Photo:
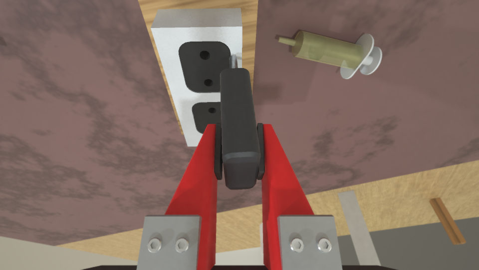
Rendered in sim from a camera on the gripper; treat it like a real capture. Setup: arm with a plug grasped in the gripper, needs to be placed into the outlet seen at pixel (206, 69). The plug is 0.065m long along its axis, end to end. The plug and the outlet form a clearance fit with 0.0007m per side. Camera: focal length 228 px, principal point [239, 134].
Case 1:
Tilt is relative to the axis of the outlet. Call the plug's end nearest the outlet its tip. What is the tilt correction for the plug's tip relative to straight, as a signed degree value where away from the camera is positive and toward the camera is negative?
+3.8°

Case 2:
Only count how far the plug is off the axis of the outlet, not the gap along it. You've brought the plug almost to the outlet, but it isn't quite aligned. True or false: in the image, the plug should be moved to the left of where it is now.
True

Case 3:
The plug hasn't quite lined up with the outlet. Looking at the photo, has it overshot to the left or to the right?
It has overshot to the right.

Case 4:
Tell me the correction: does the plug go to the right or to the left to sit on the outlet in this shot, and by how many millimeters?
To the left, 15 millimeters

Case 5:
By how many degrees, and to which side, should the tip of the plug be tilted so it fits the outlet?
2.2° to the right

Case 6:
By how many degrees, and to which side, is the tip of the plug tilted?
2.2° to the left
